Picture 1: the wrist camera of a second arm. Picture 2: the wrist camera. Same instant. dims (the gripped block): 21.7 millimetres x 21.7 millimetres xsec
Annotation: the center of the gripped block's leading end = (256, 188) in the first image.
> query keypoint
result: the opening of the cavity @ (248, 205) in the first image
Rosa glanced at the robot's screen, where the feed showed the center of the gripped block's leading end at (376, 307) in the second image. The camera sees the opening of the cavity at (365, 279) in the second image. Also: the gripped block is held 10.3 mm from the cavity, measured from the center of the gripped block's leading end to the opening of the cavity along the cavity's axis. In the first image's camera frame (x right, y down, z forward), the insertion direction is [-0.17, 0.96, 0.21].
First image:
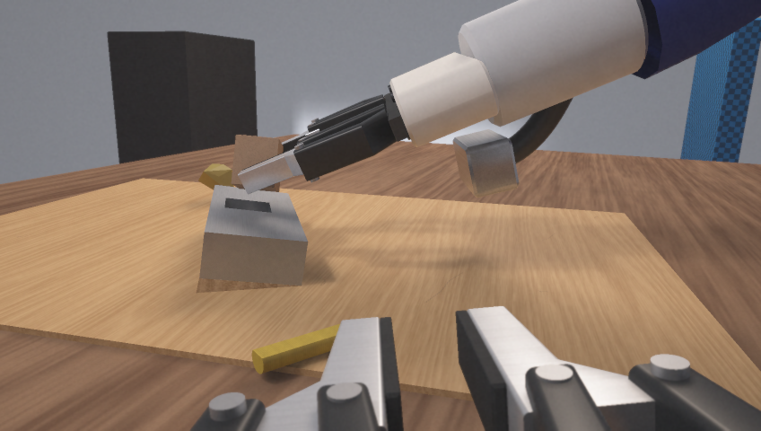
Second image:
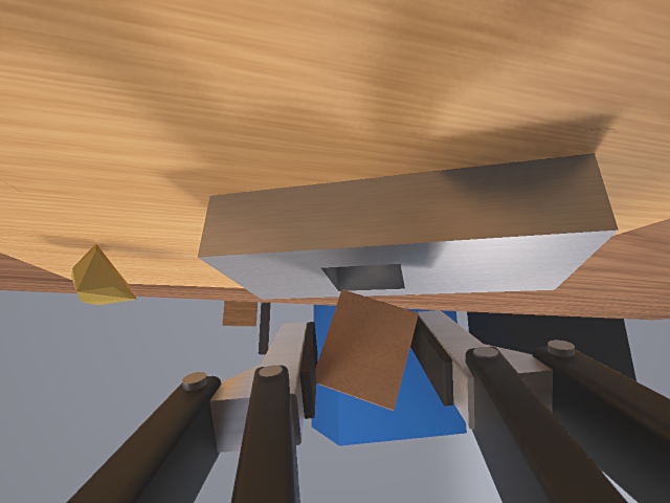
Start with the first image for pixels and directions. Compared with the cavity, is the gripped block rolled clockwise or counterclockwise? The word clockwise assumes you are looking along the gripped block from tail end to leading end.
clockwise
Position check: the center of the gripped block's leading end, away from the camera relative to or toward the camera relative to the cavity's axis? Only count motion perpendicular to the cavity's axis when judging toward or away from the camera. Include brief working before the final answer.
The first image: leading end at (256, 188), cavity at (248, 205)
The second image: leading end at (376, 307), cavity at (365, 279)
Let g be the gap along the axis, d the offset away from the first image's camera, and s the offset to the right in the first image
s ≈ 3.0 mm
In the first image it looks 9.3 mm out along the axis: 0.98 g + 0.22 d = 9.3
In the second image it looks 3.3 mm across the axis (right is positive): -0.99 d - 0.11 s = 3.3
Solving: g = 10.3 mm, d = -3.7 mm
Answer: toward
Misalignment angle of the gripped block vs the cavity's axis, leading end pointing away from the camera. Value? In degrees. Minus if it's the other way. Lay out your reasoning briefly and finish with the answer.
If it were straight, the gripped block would be seen about 79° from end-on
It's seen about 96° from end-on
Its tail end leans 96 - 79 = 17° away from the camera, so its leading end points toward the camera
Answer: -17
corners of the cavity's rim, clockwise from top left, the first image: (225, 197), (269, 202), (271, 212), (224, 207)
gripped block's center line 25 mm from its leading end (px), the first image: (260, 141)
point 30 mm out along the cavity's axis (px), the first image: (254, 149)
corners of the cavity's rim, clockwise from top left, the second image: (320, 267), (400, 263), (405, 288), (338, 291)
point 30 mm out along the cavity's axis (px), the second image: (365, 377)
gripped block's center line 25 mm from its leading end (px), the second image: (352, 392)
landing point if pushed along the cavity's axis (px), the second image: (376, 275)
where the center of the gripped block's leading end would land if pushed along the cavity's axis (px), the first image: (253, 207)
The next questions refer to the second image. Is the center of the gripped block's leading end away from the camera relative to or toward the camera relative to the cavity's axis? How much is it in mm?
toward, 3.4 mm
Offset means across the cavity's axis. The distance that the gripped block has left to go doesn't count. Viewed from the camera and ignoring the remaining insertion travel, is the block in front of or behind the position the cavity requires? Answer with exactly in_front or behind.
in_front
